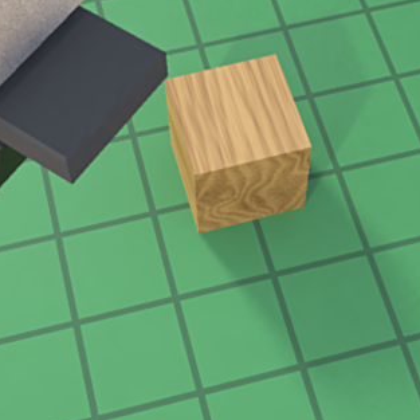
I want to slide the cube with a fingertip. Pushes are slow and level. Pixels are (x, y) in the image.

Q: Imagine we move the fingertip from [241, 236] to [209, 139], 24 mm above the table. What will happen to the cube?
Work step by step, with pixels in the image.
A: In the image, it goes mostly up.
The center of mass is at [236, 145]. Projected to the push's height, it's at [236, 135].
The push's line passes left of the center of mass.
Pushing up, left of the center of mass, turns it clockwise.
Answer: It slides, and turns clockwise by about 50° (seen from above).
